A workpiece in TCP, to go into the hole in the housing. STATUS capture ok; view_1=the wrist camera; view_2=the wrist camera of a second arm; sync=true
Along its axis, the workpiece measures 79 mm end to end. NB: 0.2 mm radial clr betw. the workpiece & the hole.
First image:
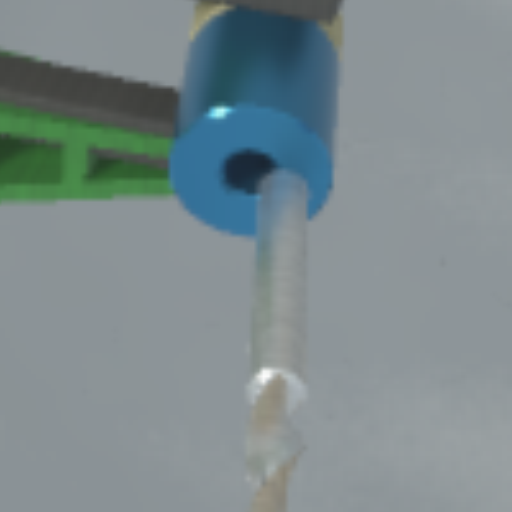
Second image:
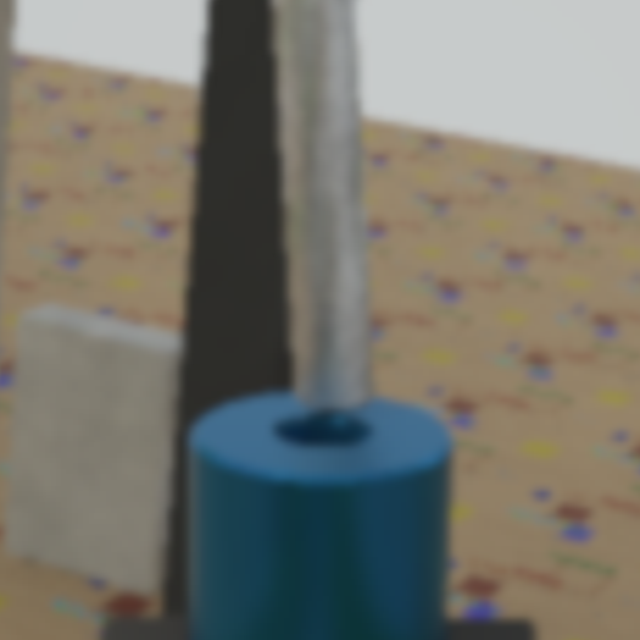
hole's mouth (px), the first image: [250, 175]
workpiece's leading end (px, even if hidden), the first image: [283, 188]
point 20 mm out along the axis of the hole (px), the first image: [236, 294]
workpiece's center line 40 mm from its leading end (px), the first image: [275, 427]
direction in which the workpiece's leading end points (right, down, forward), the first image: [-0.01, -0.56, 0.83]
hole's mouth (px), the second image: [323, 430]
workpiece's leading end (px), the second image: [336, 404]
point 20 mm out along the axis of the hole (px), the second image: [329, 149]
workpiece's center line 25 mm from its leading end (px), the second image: [317, 56]
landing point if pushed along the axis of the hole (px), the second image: [335, 413]
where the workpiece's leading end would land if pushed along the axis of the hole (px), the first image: [283, 184]
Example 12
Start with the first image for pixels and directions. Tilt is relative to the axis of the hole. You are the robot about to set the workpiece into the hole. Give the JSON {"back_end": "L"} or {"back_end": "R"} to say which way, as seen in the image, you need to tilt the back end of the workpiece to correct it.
{"back_end": "L"}
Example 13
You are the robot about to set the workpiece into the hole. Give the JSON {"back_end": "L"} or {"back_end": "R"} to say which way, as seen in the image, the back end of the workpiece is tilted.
{"back_end": "R"}
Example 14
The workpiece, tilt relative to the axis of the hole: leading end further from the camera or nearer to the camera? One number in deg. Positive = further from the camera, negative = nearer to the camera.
4.3
